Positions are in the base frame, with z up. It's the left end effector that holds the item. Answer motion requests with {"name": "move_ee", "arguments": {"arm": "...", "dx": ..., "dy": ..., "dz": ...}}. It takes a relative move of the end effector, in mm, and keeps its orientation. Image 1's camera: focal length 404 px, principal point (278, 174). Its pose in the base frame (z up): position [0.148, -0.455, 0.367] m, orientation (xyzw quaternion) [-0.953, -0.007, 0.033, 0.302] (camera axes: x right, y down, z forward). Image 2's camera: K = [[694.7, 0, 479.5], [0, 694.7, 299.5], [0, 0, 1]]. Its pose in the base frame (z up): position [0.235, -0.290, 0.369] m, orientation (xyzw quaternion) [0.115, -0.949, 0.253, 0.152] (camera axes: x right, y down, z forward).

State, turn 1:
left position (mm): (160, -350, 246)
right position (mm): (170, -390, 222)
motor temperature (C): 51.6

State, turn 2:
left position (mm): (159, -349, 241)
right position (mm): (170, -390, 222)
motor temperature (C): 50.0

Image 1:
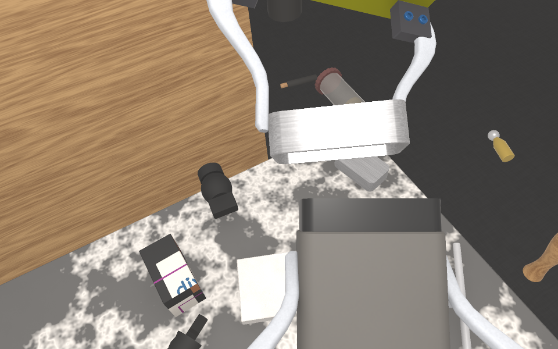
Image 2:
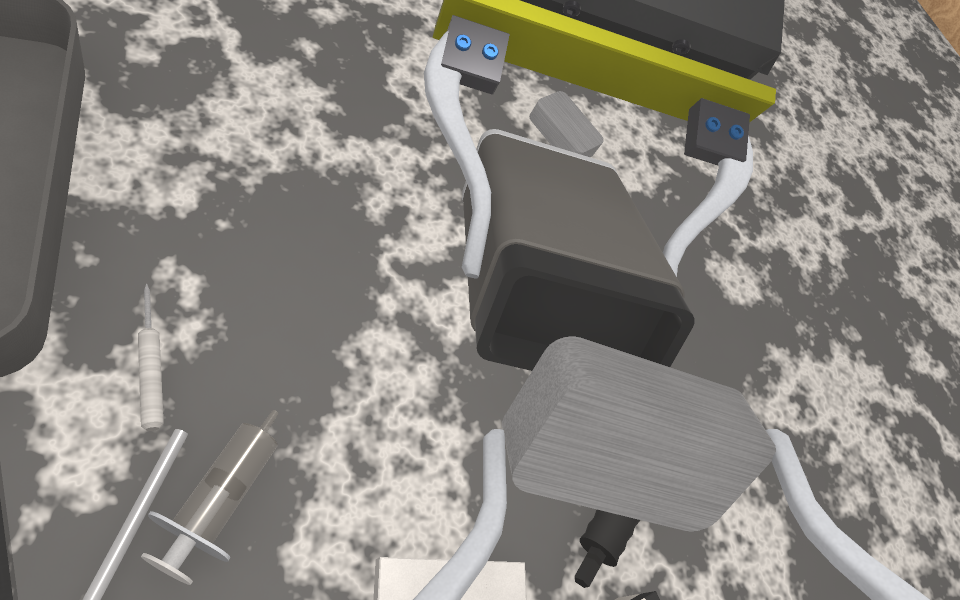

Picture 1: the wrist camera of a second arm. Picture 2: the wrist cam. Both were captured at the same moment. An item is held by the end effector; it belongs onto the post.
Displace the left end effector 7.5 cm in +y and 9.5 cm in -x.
{"name": "move_ee", "arguments": {"arm": "left", "dx": -95, "dy": 75, "dz": 0}}
